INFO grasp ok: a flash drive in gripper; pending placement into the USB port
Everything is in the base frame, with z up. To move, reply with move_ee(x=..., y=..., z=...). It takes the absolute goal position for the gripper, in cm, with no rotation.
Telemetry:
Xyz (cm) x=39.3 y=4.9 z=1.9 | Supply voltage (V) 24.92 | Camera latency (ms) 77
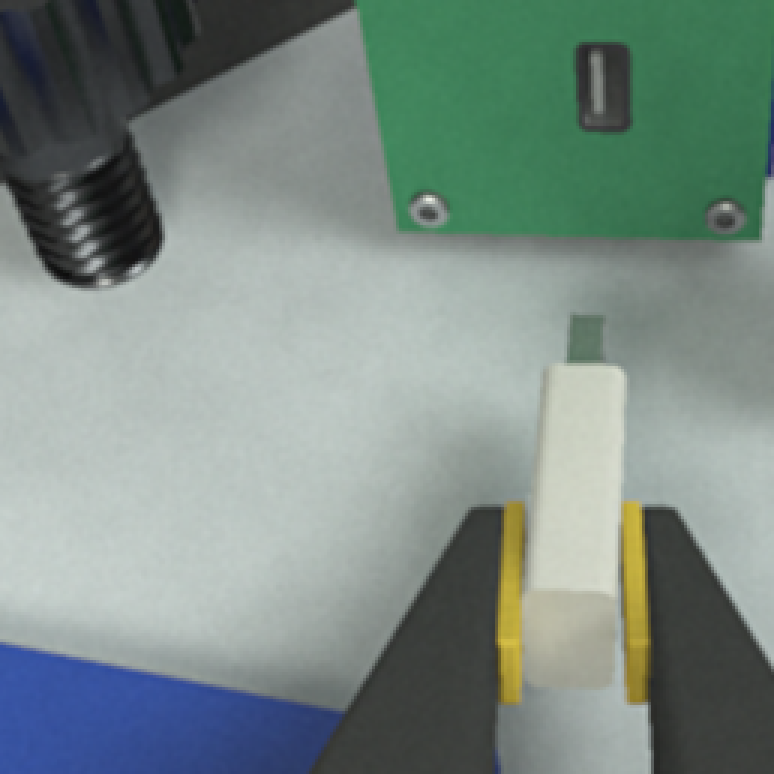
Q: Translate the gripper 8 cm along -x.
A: move_ee(x=31.3, y=4.9, z=1.9)

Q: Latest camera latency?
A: 77 ms
